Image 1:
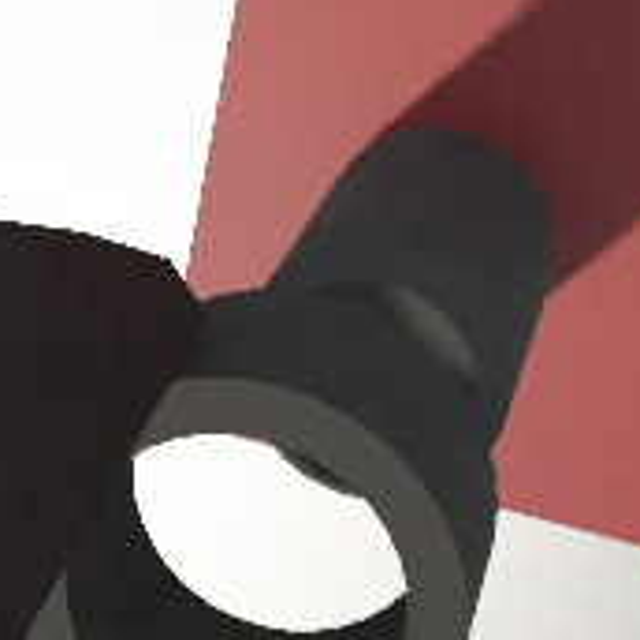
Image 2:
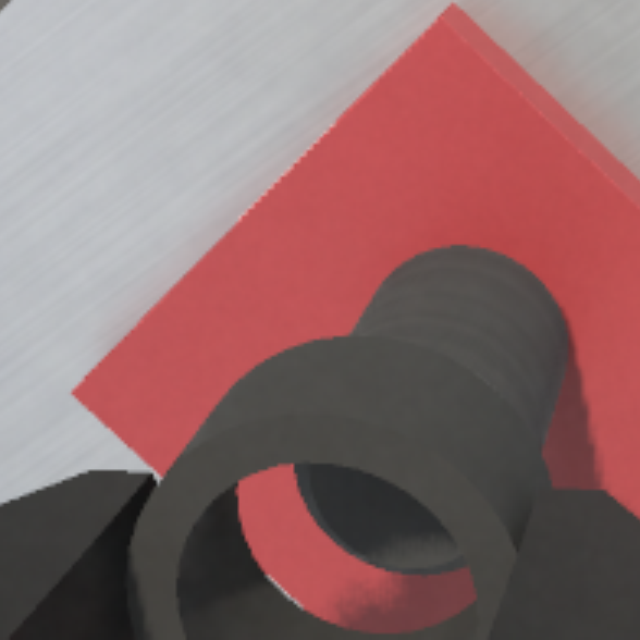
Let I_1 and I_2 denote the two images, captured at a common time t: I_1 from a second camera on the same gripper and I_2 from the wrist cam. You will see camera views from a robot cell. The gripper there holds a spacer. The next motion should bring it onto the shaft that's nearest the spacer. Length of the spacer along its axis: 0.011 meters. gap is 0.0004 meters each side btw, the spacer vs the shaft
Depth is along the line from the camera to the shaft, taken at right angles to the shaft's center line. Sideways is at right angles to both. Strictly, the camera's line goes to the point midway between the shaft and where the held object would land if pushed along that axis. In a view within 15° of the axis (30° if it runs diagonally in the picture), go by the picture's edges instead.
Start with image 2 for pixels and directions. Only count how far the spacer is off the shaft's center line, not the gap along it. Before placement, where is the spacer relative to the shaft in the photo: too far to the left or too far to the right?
It's too far to the left.
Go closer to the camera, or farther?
Farther.
